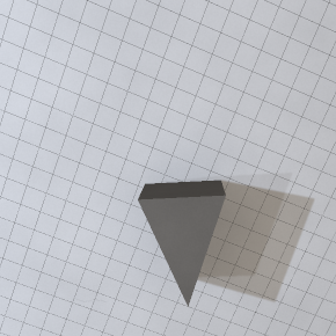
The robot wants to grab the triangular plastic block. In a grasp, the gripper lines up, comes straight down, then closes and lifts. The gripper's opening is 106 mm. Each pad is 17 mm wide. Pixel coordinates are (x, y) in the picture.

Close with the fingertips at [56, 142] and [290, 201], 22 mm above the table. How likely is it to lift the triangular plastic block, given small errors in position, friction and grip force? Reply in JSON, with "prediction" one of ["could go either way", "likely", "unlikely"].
{"prediction": "could go either way"}
